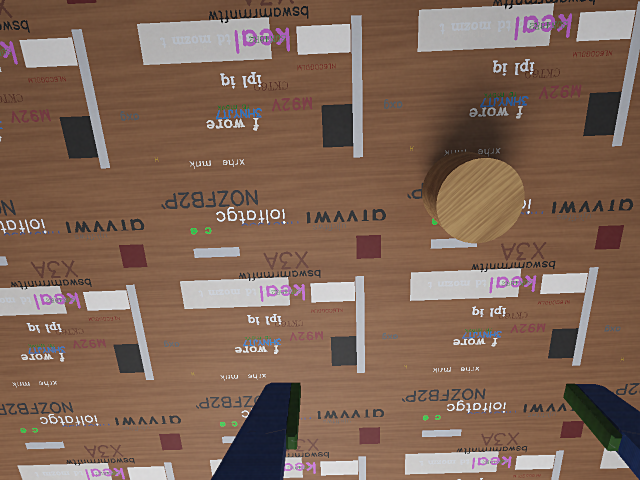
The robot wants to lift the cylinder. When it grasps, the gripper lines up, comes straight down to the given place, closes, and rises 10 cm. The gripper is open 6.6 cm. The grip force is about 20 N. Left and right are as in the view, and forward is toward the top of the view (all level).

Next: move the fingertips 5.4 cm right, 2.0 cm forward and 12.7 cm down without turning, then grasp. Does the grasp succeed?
Yes.

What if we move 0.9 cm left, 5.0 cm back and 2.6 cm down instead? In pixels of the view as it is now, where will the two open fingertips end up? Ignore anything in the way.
[281, 457] and [468, 458]

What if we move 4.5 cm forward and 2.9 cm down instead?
[303, 187] and [535, 188]

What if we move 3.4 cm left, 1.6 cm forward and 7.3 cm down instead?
[227, 238] and [387, 238]

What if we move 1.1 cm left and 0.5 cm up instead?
[252, 401] and [527, 403]

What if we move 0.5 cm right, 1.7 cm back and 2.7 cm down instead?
[319, 376] and [521, 377]

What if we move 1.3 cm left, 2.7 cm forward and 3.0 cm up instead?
[206, 375] and [623, 377]

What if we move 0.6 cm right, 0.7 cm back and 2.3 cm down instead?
[323, 358] and [535, 359]
